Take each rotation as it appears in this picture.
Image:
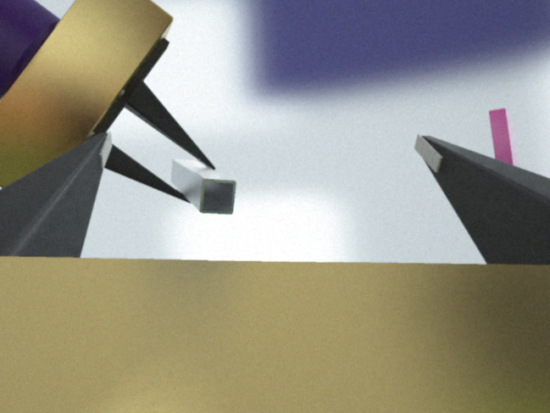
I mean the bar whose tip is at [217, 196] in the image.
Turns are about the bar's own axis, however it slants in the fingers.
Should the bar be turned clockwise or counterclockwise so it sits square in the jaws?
clockwise

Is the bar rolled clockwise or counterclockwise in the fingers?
counterclockwise
